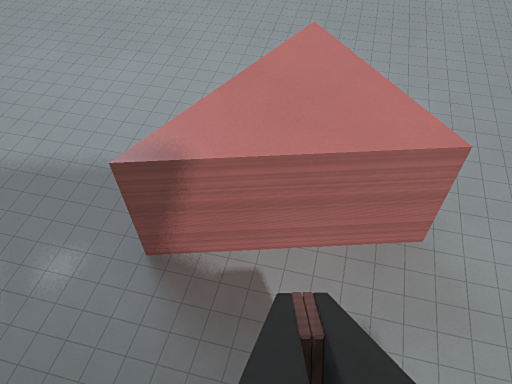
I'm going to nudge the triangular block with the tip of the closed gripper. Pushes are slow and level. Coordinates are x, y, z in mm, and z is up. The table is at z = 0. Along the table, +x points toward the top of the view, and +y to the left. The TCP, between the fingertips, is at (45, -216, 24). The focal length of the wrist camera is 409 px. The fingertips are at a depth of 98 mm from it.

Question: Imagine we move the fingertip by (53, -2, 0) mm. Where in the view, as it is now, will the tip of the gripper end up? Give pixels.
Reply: (296, 158)

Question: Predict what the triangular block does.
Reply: It slides along with almost no turn.

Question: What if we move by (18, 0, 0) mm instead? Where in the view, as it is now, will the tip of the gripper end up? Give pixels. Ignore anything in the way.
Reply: (296, 252)

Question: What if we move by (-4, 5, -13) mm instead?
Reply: (278, 352)
